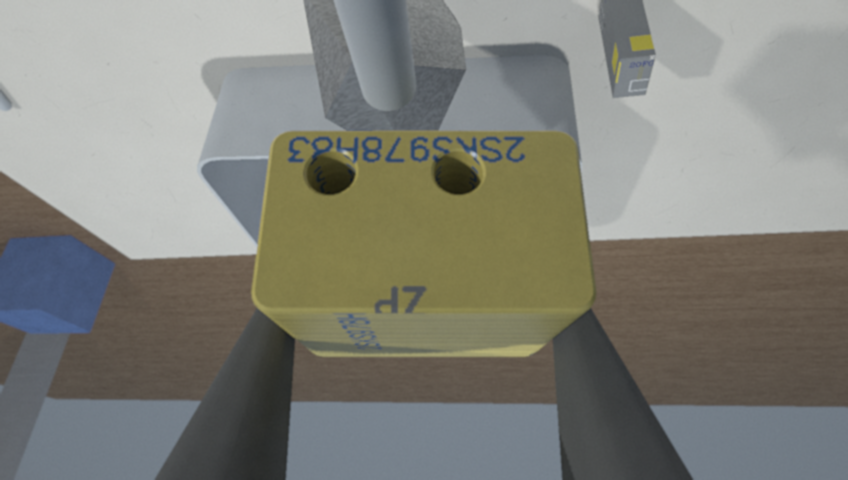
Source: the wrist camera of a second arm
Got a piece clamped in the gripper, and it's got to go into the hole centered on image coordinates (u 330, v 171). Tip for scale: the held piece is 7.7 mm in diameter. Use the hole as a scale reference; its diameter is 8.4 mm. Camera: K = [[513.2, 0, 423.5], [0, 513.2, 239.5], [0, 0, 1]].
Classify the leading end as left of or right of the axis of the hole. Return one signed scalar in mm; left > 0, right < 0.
-11.4
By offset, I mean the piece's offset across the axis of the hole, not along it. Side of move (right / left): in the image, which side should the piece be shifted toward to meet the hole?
Left
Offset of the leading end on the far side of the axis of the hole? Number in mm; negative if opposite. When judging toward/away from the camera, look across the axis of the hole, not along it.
+1.6
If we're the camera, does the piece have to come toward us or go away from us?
toward us
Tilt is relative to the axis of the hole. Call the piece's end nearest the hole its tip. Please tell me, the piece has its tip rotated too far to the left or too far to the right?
Too far to the right.
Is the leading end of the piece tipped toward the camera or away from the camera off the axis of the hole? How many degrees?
away, 5 degrees
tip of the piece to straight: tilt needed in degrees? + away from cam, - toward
-5°
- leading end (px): (389, 86)
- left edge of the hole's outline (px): (306, 176)
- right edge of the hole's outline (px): (355, 166)
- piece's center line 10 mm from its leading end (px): (379, 40)
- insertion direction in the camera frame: [0.00, 0.37, 0.93]
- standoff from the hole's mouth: 16.8 mm
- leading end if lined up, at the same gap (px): (310, 111)
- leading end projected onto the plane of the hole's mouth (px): (395, 150)
